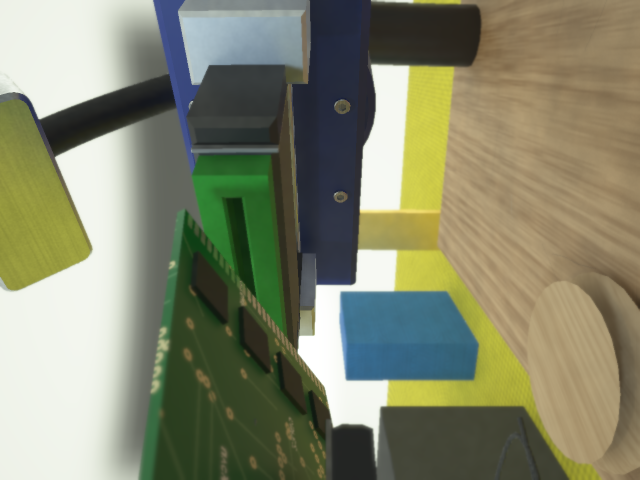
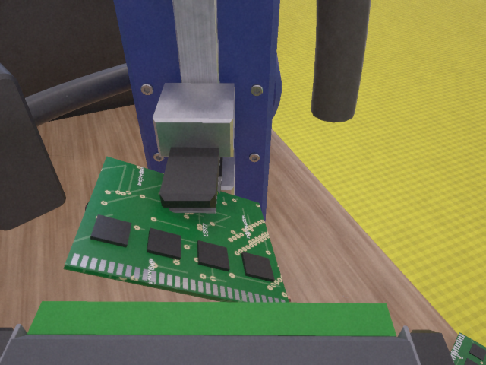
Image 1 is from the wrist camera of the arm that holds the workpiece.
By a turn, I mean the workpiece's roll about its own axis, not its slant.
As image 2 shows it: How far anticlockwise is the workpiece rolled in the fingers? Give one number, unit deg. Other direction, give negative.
-25.2
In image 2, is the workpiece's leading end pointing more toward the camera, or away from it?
Toward
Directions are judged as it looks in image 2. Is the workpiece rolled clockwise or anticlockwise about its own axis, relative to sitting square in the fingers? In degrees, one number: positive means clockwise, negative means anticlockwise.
+25.2
